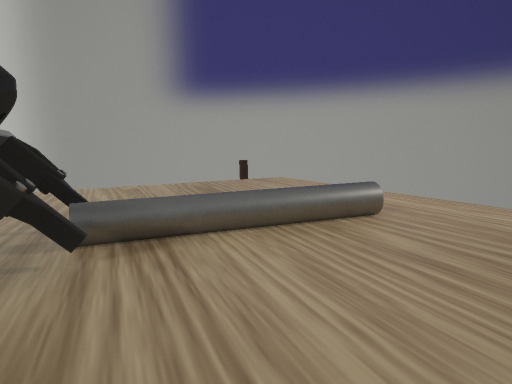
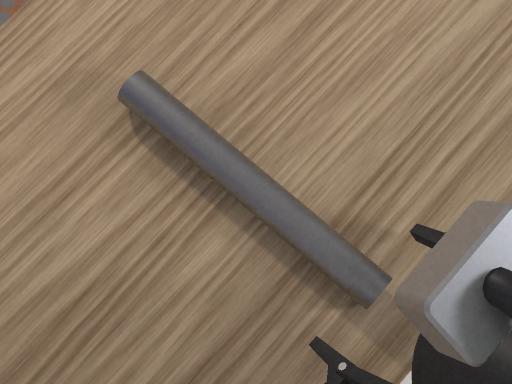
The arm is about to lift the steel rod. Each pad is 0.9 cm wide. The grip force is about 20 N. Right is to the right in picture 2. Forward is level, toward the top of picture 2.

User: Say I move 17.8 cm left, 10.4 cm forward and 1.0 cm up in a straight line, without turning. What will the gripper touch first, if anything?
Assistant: The steel rod
